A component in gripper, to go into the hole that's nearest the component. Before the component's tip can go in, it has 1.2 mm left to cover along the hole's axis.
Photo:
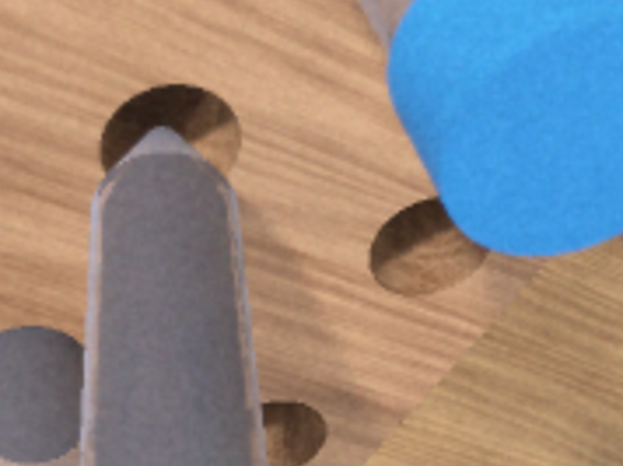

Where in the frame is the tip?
[162, 141]

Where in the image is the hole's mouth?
[170, 146]

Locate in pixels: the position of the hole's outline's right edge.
[240, 128]

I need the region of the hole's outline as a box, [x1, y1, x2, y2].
[99, 84, 241, 204]

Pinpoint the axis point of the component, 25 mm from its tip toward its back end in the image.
[166, 269]

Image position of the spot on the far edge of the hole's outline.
[184, 201]

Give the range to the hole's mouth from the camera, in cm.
14.8 cm

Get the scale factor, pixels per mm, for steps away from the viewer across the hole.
6.6

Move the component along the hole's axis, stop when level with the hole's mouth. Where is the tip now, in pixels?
[160, 135]

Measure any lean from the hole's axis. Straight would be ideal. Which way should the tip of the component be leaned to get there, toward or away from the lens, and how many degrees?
Toward the lens, 3°

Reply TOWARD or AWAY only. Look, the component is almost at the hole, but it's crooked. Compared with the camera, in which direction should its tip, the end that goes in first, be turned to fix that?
TOWARD

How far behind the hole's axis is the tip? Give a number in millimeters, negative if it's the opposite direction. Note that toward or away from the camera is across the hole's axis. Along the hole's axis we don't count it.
-2

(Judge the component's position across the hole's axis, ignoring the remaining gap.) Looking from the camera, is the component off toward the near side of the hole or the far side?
Near side
